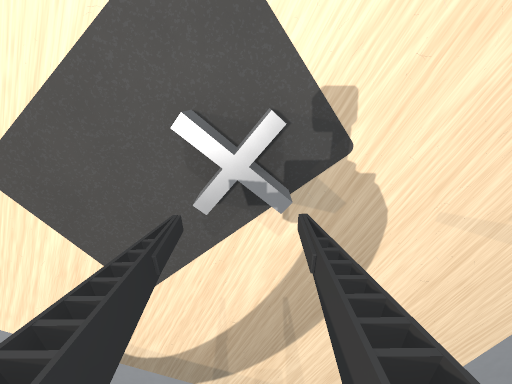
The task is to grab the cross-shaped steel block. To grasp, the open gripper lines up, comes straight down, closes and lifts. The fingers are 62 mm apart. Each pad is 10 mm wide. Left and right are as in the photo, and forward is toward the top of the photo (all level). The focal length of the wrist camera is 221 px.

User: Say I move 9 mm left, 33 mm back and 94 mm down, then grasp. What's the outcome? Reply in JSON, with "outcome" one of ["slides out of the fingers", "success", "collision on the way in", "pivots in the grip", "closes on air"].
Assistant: {"outcome": "collision on the way in"}

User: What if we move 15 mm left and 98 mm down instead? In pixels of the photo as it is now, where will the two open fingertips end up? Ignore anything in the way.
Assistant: [198, 167] and [264, 166]

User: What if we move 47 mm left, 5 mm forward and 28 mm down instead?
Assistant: [121, 193] and [217, 191]

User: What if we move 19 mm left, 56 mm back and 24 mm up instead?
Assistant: [147, 335] and [261, 334]

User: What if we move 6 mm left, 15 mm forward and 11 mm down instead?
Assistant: [174, 189] and [286, 187]
